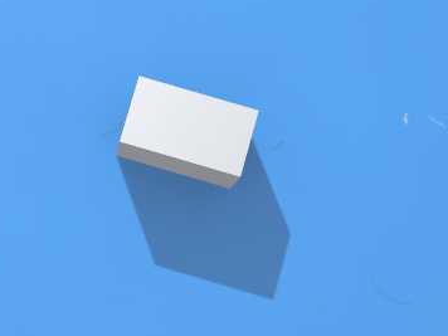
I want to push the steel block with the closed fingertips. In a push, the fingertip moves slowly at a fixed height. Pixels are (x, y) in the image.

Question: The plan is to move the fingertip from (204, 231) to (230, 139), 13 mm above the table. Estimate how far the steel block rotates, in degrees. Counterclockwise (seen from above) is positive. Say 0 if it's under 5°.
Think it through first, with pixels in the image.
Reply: In the image, it goes mostly up.
The center of mass is at (185, 133).
The push's line passes right of the center of mass.
Pushing up, right of the center of mass, turns it counterclockwise.
Answer: 28
